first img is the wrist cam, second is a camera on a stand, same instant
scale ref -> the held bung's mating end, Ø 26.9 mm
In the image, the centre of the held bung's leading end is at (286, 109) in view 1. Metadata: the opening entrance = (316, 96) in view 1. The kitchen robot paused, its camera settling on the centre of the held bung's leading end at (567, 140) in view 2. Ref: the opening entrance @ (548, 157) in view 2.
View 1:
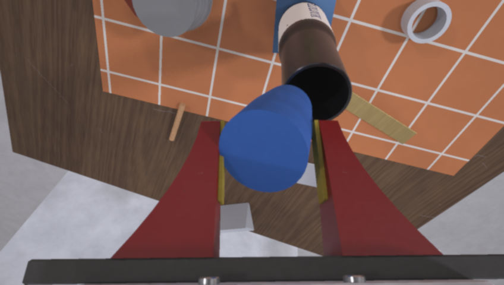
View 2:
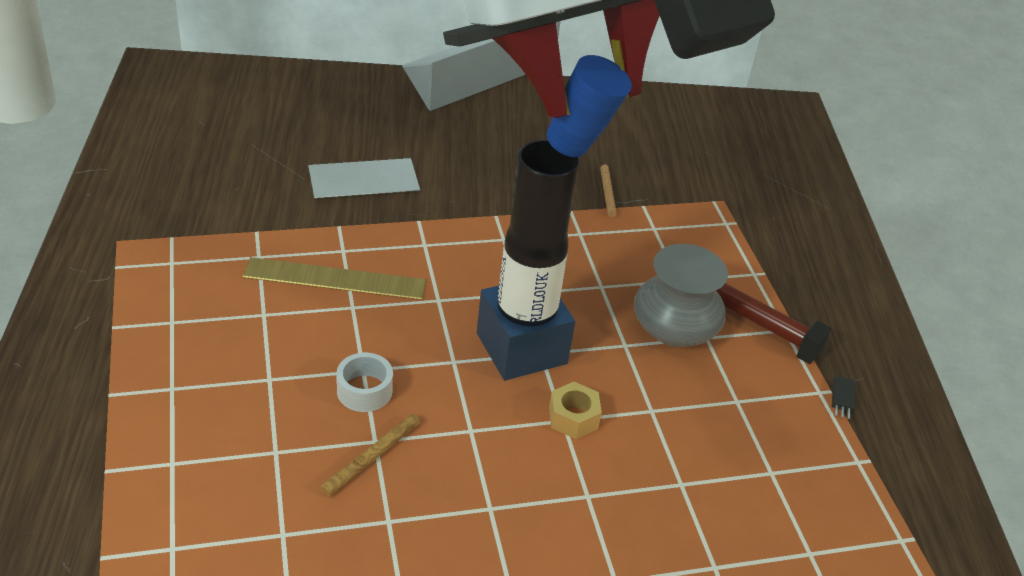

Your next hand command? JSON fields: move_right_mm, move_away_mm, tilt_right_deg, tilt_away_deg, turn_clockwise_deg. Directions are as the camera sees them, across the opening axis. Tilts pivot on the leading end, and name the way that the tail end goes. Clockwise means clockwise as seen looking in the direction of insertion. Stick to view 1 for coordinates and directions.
{"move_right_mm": 13.4, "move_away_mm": -2.6, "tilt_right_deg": 9, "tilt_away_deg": 15, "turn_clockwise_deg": 0}
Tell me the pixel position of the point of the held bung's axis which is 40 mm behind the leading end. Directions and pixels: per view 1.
(264, 148)
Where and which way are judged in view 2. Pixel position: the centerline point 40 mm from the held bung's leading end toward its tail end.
(600, 81)
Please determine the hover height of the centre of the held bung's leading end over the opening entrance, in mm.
3 mm
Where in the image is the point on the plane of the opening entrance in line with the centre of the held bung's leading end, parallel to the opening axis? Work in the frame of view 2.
(566, 146)
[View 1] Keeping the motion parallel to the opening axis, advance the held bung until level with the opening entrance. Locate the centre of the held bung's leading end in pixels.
(286, 105)
